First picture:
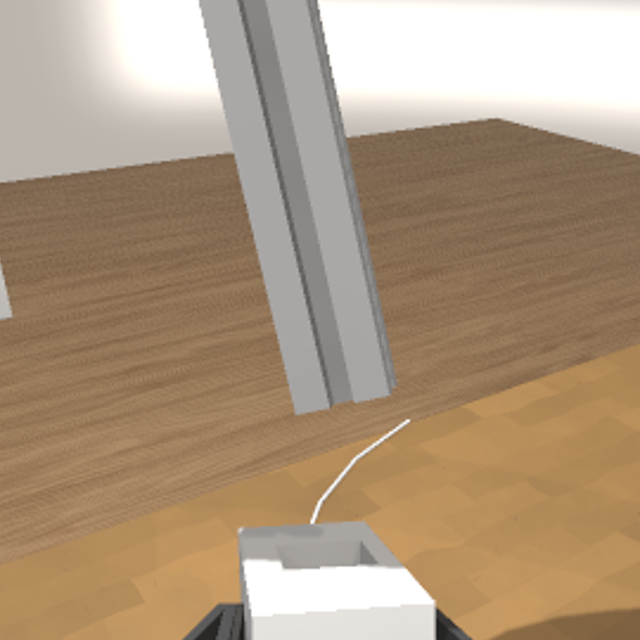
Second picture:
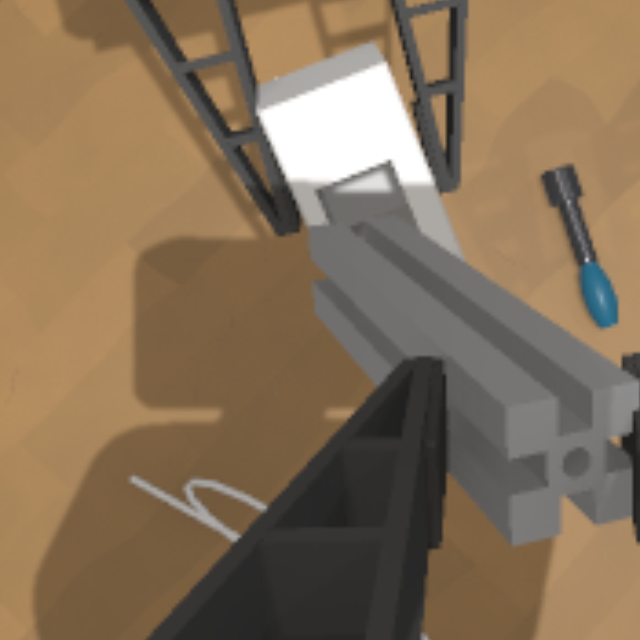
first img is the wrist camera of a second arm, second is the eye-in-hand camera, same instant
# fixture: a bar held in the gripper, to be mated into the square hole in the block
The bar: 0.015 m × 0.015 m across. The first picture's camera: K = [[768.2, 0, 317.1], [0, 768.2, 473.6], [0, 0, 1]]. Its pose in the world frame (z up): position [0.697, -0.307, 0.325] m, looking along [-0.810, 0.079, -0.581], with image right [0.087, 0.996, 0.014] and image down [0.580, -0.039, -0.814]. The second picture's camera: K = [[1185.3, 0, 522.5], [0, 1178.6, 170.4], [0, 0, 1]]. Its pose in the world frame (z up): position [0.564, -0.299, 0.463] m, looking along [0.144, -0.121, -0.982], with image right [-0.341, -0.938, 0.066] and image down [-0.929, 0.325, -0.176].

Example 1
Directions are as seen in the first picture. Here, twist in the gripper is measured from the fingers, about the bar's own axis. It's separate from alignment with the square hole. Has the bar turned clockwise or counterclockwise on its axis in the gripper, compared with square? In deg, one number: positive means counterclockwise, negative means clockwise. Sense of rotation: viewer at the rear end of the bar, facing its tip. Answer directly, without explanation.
1

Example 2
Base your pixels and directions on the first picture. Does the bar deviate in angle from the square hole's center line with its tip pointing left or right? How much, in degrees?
right, 11°

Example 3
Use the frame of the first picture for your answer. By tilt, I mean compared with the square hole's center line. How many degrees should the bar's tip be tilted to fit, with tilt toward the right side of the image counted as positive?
-11°

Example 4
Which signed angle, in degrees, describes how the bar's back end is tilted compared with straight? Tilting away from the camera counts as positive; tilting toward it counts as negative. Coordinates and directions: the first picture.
-2°

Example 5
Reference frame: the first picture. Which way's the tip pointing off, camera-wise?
Away from the camera.

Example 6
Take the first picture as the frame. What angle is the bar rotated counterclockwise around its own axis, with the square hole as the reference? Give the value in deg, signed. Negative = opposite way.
-19

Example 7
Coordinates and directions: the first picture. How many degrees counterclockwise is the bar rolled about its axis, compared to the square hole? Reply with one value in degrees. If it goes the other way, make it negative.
-19
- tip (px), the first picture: (348, 398)
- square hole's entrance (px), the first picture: (324, 554)
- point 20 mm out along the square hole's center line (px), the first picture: (321, 436)
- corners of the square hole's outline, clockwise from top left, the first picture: (275, 545), (360, 540), (379, 564), (283, 570)
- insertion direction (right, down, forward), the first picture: [0.02, 0.98, 0.17]
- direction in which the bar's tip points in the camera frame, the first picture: [0.22, 0.95, 0.20]
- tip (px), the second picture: (355, 263)
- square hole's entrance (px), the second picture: (368, 210)
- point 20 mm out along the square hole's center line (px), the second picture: (377, 242)
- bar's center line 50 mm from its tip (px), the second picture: (454, 352)
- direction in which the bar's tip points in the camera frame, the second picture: [-0.39, -0.16, 0.91]
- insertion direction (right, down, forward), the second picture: [-0.21, -0.24, 0.95]
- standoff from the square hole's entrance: 26.1 mm
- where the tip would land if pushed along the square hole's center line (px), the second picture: (345, 220)
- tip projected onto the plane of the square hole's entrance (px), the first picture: (351, 552)

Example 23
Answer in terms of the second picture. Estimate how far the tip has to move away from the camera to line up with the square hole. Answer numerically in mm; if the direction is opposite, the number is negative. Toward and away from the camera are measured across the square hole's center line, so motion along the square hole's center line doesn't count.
-0.7

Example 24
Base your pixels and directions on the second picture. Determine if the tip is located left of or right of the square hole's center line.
left

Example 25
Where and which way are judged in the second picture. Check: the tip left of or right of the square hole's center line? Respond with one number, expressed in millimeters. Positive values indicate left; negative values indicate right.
4.6
